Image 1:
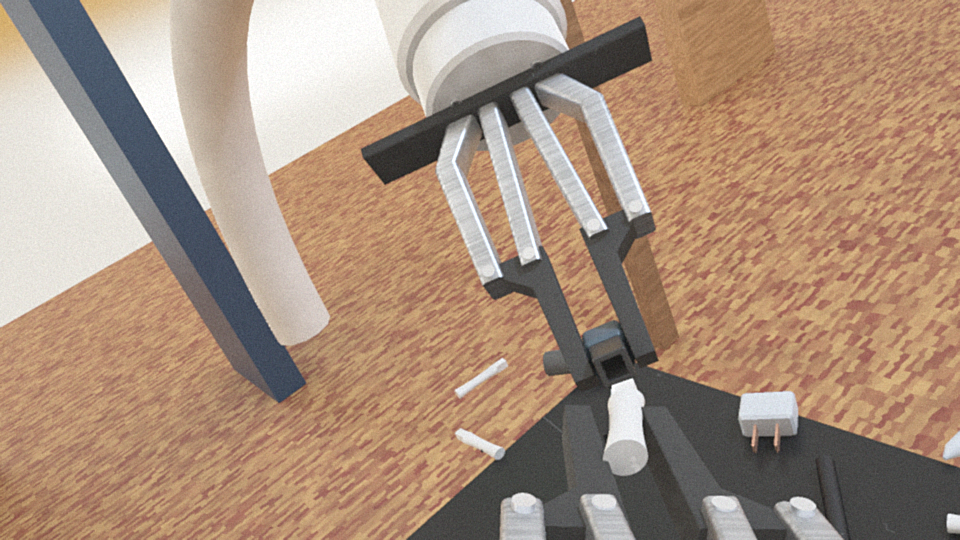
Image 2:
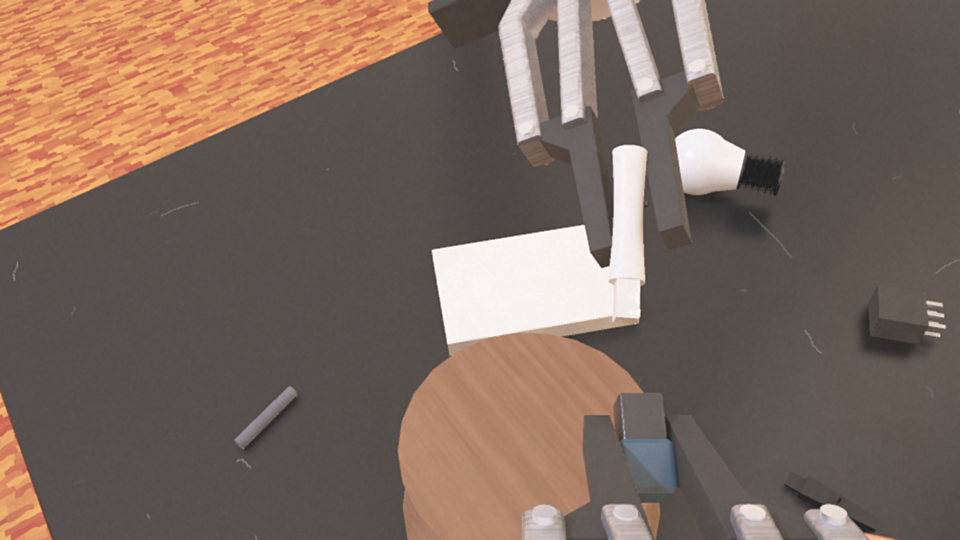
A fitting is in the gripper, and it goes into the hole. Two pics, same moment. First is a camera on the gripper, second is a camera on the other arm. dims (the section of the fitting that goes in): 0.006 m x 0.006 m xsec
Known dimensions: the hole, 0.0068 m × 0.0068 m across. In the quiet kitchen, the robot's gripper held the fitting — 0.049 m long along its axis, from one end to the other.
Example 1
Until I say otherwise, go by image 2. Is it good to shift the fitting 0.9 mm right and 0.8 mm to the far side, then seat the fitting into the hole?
Not yet. Tilt the fitting's back end 7° left and 7° to the far side, pivoting on its tip. Then make that move, and slide it straight in.

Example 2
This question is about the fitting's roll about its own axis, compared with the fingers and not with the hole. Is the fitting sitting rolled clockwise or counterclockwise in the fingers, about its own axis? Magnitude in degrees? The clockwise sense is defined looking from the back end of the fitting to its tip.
Counterclockwise, 24°
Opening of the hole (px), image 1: [614, 368]
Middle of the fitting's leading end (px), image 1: [626, 391]
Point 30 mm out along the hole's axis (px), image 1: [628, 408]
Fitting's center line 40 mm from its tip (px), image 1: [625, 442]
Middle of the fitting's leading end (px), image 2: [625, 320]
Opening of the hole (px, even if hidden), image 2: [636, 399]
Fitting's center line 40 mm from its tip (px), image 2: [629, 180]
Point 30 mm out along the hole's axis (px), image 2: [626, 289]
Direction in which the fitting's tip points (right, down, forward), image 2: [-0.09, 0.94, -0.33]
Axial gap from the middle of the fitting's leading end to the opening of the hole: 20.9 mm
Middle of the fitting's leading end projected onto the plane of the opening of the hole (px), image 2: [633, 398]
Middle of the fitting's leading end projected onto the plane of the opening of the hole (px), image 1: [617, 365]

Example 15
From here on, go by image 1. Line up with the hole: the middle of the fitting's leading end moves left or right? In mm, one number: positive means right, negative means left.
-1.0

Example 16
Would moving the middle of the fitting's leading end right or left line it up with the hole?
Left
